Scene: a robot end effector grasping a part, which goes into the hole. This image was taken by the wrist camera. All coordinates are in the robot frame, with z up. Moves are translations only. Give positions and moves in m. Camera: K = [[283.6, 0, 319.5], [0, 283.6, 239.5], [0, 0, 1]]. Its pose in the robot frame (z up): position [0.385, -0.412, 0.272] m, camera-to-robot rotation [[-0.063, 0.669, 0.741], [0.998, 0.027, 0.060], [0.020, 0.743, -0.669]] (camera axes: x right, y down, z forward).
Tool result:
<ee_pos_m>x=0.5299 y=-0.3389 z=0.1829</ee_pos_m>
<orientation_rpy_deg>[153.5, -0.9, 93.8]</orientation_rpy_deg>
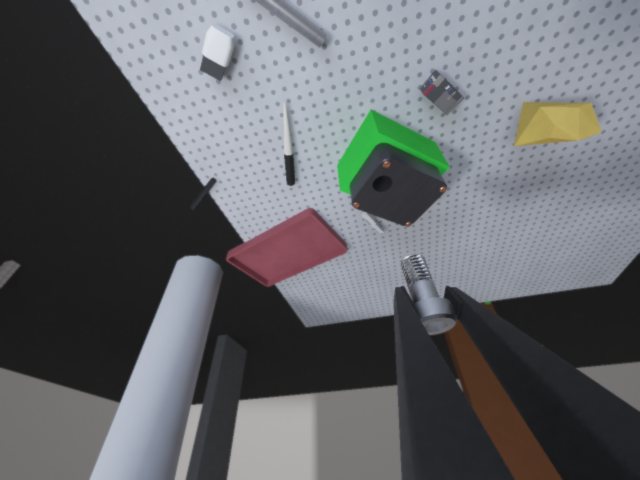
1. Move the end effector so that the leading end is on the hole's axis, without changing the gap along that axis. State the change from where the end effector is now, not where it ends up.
x=0.0037 y=-0.0043 z=0.0000

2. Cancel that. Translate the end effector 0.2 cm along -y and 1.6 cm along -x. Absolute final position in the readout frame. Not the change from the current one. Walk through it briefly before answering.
Now at x=0.5299 y=-0.3389 z=0.1829
Move by x=-0.0160 y=-0.0020 z=0.0000
x: 0.5299 - 0.0160 = 0.5139
y: -0.3389 - 0.0020 = -0.3409
z: 0.1829 + 0.0000 = 0.1829
So: x=0.5139 y=-0.3409 z=0.1829
